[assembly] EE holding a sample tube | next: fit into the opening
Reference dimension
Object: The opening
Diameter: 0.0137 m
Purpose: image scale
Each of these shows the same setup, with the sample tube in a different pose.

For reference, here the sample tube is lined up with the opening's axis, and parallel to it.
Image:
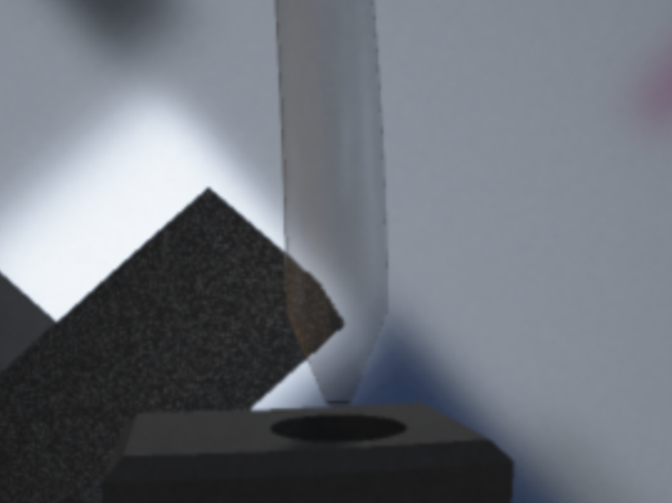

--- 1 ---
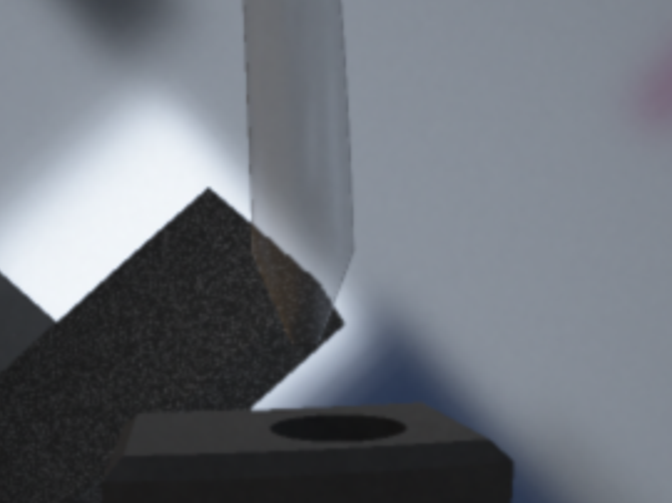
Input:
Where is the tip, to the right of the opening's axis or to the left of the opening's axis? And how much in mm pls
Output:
left, 3.2 mm
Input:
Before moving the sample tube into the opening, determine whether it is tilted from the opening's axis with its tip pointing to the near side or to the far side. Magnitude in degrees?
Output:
near side, 0.2 degrees
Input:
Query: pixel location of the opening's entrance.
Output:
[338, 427]

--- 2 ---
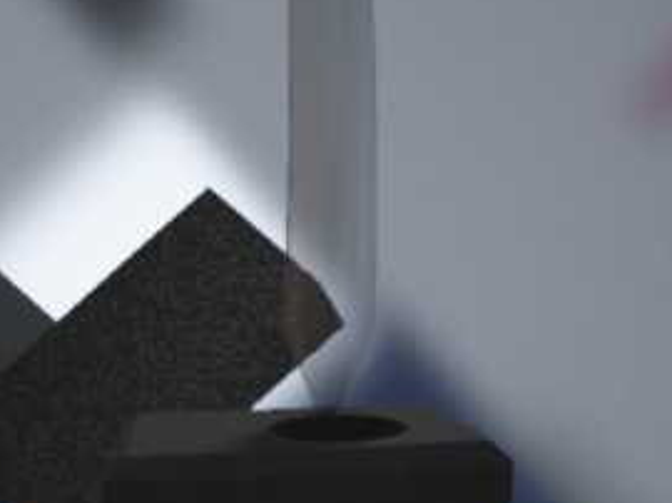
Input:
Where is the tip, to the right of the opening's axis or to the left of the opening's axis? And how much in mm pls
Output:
left, 1.2 mm
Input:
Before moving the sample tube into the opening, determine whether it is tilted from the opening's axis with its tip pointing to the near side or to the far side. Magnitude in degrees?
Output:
near side, 6.5 degrees
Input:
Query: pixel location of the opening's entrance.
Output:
[338, 427]

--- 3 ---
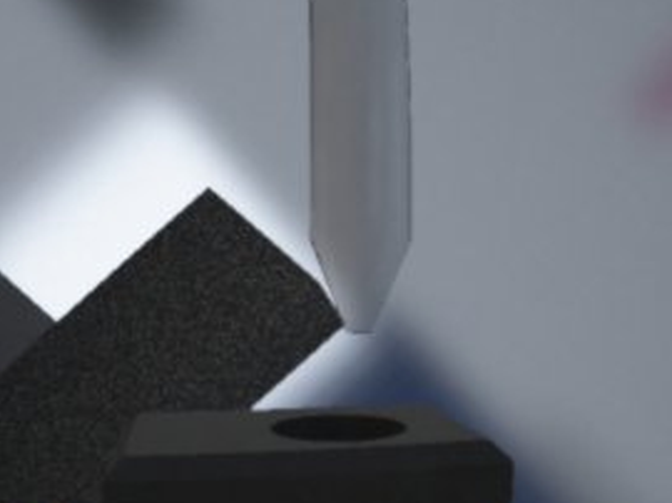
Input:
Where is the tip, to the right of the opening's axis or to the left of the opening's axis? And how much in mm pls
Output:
right, 2.0 mm
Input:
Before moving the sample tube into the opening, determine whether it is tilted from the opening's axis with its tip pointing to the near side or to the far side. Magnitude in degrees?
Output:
near side, 1.3 degrees
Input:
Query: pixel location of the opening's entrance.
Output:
[338, 427]

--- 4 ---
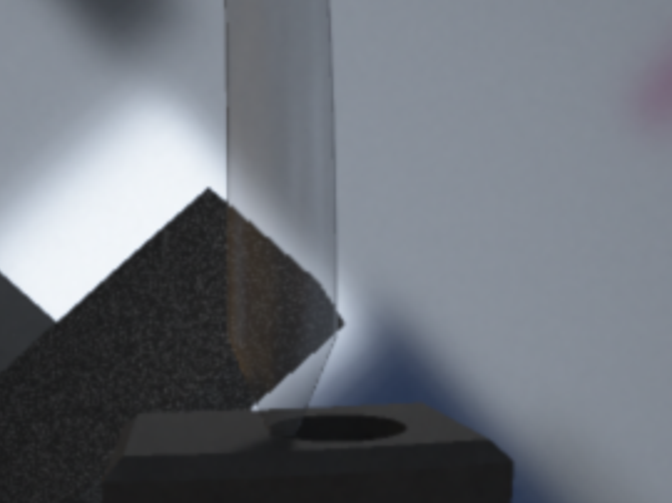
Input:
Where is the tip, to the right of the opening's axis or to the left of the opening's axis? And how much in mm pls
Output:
left, 5.4 mm
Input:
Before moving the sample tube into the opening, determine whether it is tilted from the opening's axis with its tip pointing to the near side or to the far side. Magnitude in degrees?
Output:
near side, 0.5 degrees
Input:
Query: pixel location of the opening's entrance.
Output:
[338, 427]

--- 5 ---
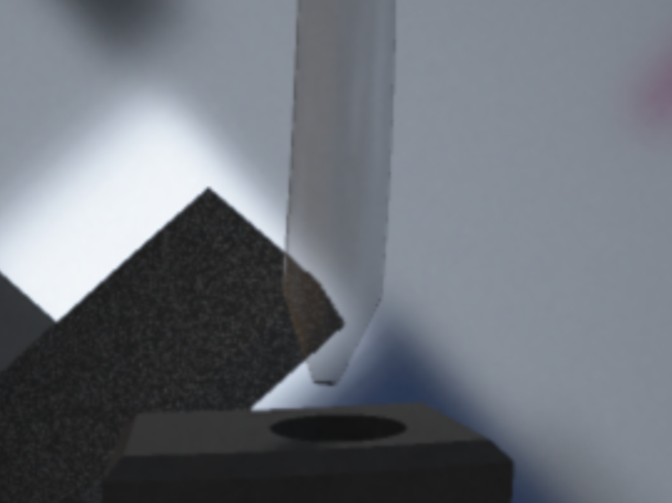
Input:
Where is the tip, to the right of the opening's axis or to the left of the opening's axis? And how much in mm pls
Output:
left, 1.3 mm
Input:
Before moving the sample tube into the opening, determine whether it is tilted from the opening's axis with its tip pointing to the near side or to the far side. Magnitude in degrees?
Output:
far side, 2.0 degrees
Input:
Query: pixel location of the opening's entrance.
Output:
[338, 427]

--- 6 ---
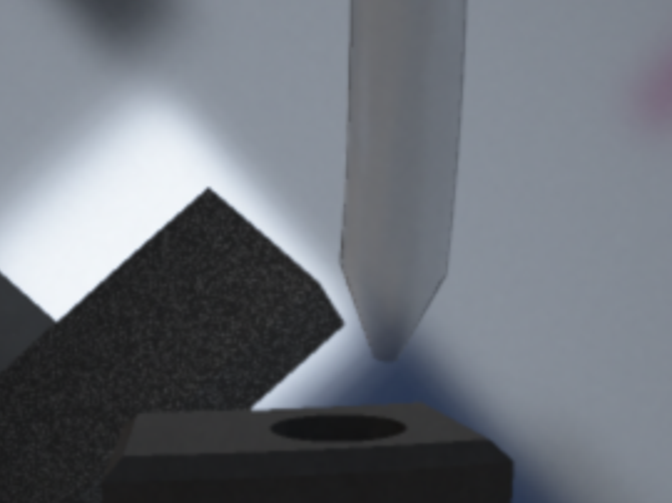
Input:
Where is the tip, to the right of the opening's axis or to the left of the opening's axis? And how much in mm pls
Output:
right, 4.6 mm
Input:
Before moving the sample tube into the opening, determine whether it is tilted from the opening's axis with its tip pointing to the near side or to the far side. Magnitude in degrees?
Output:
far side, 17.8 degrees
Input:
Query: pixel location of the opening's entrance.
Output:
[338, 427]

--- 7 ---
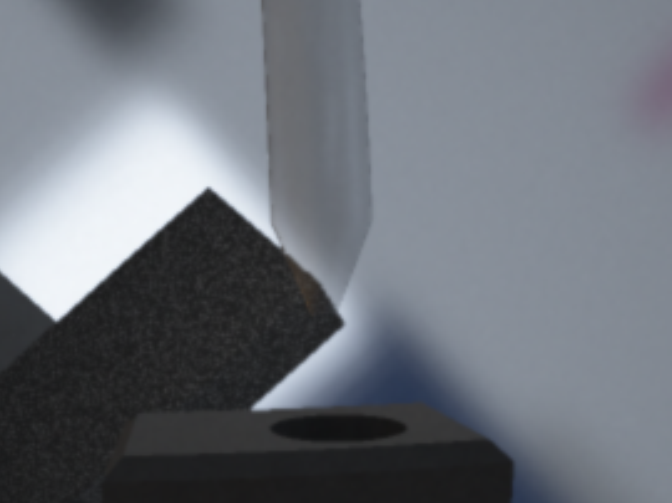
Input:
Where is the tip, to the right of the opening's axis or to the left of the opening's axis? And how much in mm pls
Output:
left, 1.4 mm
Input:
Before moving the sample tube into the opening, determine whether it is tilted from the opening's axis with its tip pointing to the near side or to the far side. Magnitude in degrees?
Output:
far side, 0.1 degrees
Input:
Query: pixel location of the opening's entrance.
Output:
[338, 427]
